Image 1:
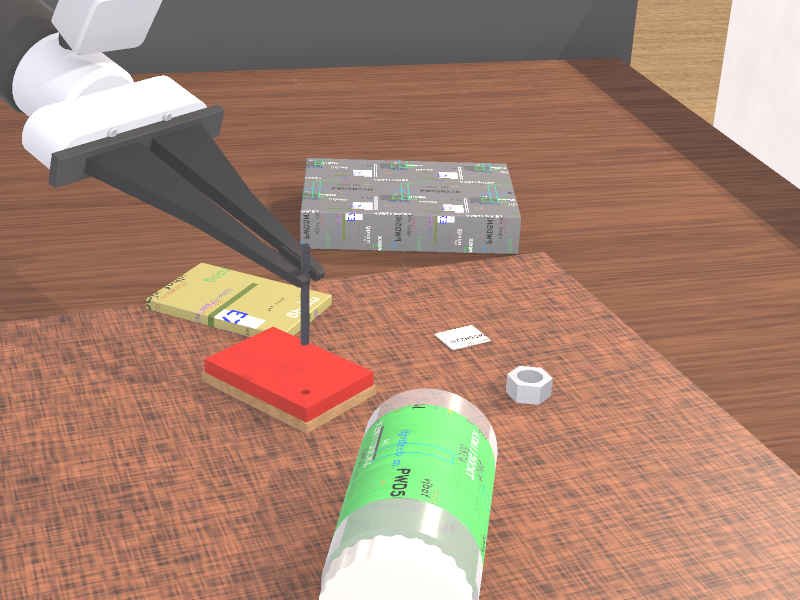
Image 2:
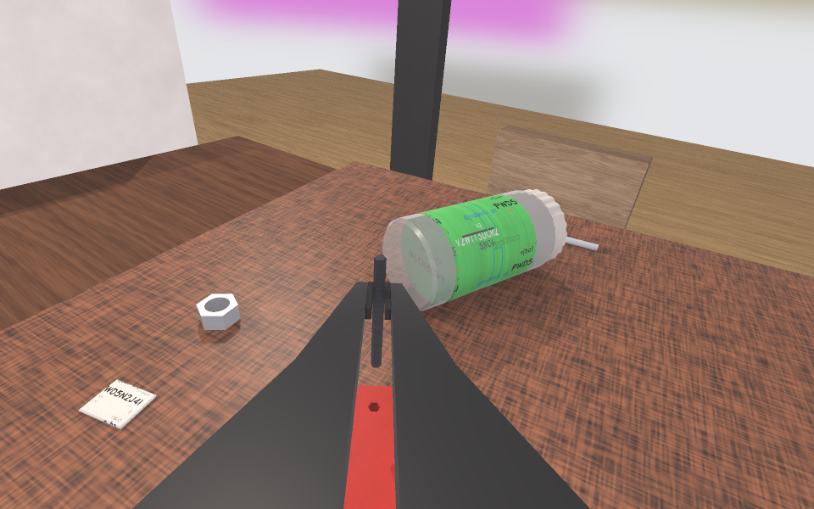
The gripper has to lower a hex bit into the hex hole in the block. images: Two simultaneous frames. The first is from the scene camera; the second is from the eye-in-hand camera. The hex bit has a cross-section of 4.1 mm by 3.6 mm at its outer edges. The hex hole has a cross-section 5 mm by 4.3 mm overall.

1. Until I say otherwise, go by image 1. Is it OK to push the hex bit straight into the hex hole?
Yes. It's lined up and straight, so slide it straight in.
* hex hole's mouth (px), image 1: (304, 391)
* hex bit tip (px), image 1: (304, 343)
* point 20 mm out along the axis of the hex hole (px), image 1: (305, 354)
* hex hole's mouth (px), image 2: (374, 406)
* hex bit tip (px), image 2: (376, 364)
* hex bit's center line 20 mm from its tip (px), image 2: (377, 326)
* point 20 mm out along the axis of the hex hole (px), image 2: (375, 373)
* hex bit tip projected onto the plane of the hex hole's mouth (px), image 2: (374, 407)
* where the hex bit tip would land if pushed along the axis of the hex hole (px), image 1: (304, 391)
